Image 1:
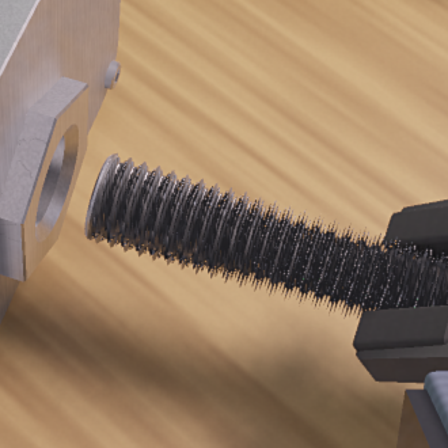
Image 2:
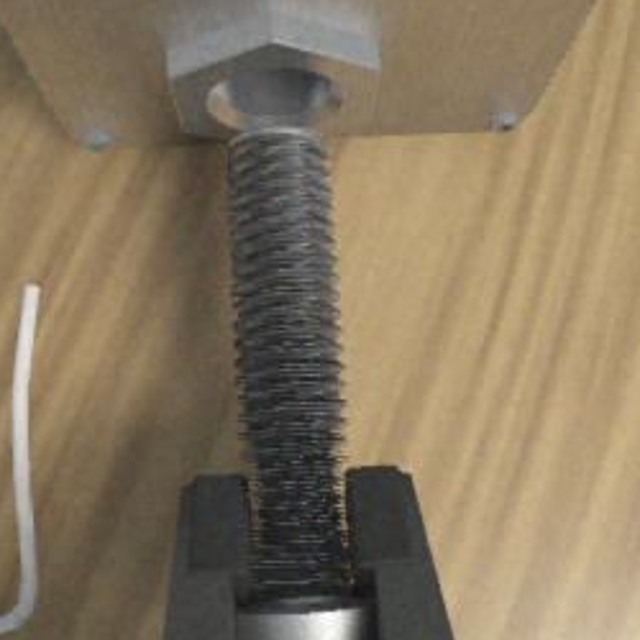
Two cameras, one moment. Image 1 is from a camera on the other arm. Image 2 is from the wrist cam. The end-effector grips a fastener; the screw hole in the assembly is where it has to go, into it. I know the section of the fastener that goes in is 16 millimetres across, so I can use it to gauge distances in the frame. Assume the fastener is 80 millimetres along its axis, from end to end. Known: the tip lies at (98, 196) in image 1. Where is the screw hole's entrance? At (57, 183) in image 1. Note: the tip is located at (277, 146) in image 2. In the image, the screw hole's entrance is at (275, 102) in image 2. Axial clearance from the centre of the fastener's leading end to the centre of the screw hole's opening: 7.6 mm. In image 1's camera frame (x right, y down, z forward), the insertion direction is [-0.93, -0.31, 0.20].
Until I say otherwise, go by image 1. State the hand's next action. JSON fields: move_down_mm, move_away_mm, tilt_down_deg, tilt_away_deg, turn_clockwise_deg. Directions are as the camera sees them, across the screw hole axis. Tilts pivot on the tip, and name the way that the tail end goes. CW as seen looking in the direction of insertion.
{"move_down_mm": 0.1, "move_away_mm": 0.0, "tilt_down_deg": 0, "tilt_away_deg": 0, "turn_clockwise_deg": 0}
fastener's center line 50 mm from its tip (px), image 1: (384, 282)
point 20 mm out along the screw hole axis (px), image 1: (167, 217)
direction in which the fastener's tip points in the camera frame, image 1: [-0.93, -0.30, 0.20]
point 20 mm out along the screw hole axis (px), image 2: (281, 224)
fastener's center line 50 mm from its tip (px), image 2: (297, 487)
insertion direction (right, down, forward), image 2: [-0.06, -0.94, 0.34]
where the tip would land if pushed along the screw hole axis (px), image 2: (275, 102)
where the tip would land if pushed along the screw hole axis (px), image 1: (57, 183)
